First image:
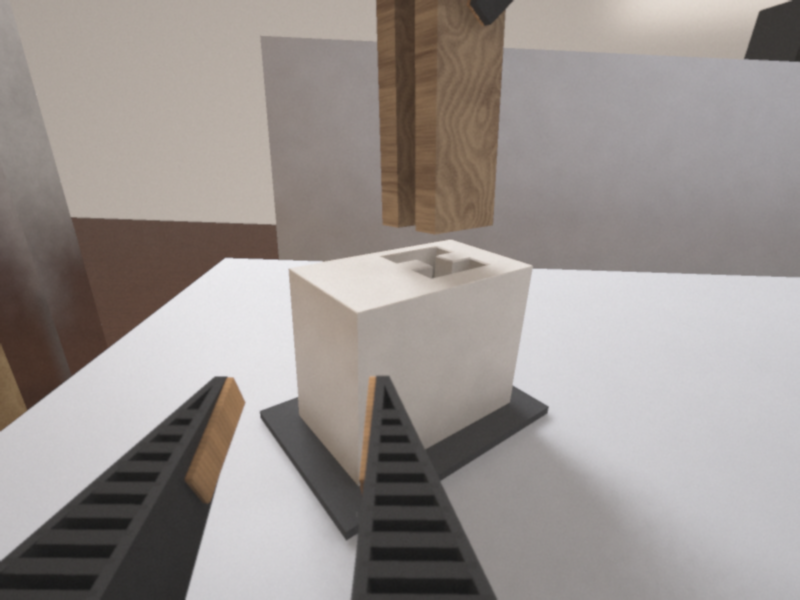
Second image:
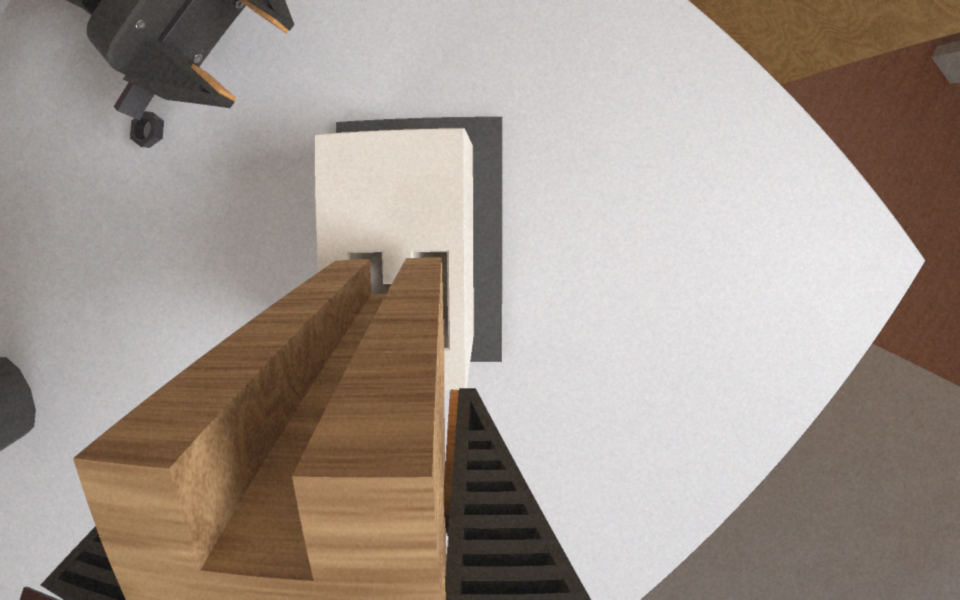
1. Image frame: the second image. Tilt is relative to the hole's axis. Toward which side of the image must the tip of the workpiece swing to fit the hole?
Right
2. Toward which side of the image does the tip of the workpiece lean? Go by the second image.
Left
